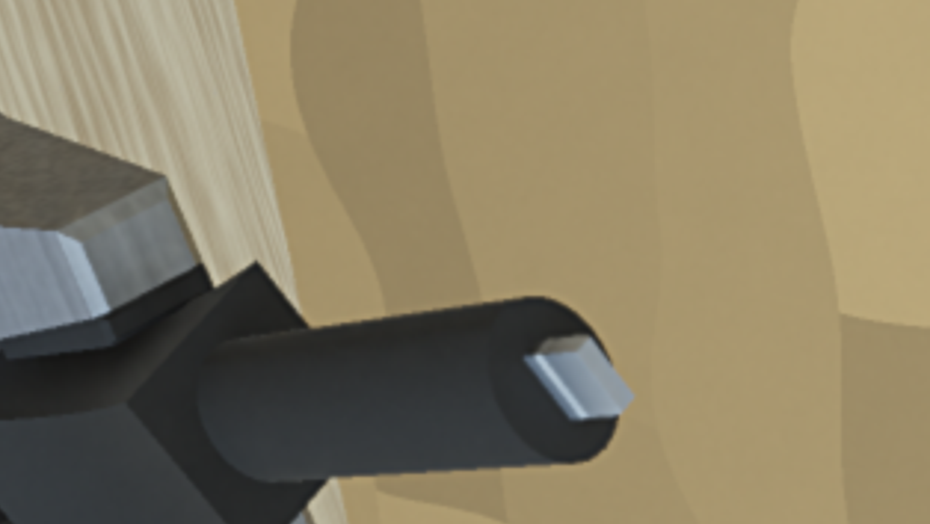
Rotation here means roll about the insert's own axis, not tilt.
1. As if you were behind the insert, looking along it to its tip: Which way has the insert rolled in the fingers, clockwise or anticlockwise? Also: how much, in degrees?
Clockwise, 17.4 degrees
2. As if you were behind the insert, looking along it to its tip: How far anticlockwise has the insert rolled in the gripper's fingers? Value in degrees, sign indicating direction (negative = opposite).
-17.4
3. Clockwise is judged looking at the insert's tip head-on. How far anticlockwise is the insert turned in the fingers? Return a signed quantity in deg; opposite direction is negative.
17.4
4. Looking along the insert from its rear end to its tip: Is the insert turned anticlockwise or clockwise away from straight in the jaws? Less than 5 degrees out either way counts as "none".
Clockwise
